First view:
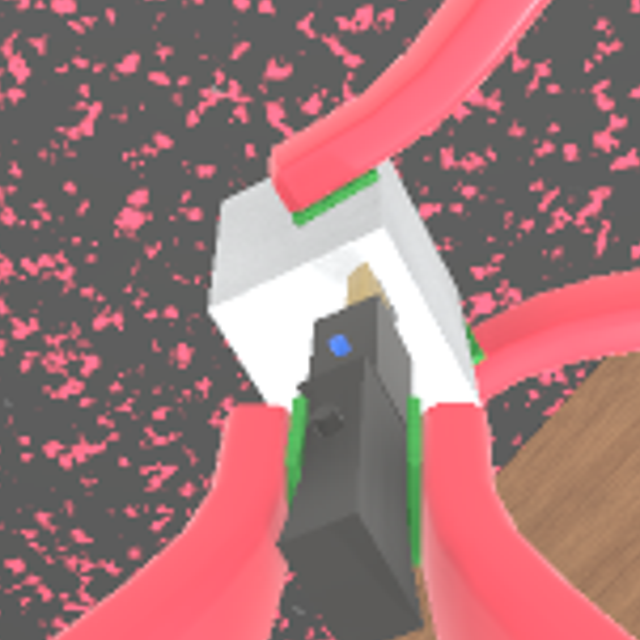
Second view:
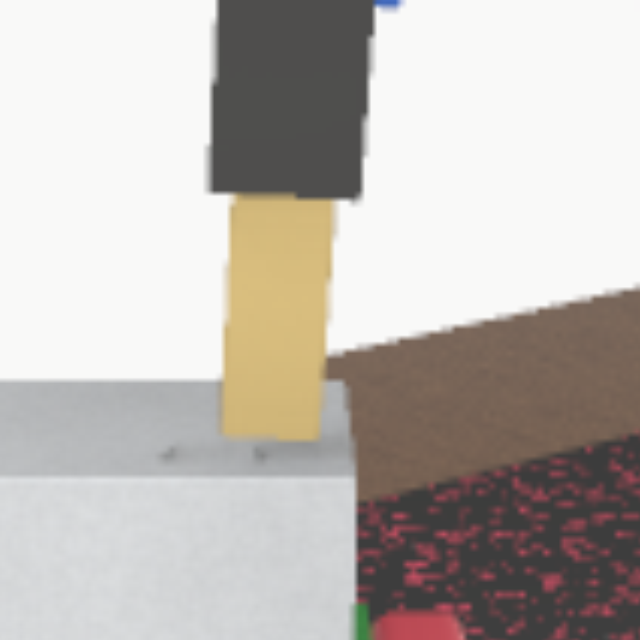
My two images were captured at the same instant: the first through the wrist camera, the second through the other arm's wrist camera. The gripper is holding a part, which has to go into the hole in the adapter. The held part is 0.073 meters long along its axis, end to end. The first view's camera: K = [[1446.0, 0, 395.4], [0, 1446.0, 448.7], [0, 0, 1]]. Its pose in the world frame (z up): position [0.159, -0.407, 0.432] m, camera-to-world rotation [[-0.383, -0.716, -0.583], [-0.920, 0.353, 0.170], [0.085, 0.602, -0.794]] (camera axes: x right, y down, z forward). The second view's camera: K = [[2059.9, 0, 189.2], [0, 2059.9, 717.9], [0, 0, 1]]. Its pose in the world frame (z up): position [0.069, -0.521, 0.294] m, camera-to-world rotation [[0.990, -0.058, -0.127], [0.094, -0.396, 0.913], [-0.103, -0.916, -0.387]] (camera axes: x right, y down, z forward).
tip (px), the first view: (366, 285)
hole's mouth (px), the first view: (375, 305)
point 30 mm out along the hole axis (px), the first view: (384, 411)
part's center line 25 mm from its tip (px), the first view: (362, 365)
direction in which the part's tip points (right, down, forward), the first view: [0.00, -0.50, 0.86]
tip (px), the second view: (269, 432)
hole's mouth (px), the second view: (213, 452)
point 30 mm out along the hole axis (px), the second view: (210, 18)
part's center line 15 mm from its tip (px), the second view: (282, 221)
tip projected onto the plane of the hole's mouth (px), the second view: (269, 454)
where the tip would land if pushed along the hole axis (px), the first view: (365, 280)

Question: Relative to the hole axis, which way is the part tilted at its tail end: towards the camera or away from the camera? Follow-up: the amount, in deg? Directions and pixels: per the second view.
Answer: away, 2°

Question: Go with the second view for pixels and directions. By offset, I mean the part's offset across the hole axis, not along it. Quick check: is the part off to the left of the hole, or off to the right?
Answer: It's off to the right.

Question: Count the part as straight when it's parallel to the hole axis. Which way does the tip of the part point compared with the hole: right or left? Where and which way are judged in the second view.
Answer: Left

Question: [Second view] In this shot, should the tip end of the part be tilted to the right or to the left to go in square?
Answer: It should be tilted to the right.
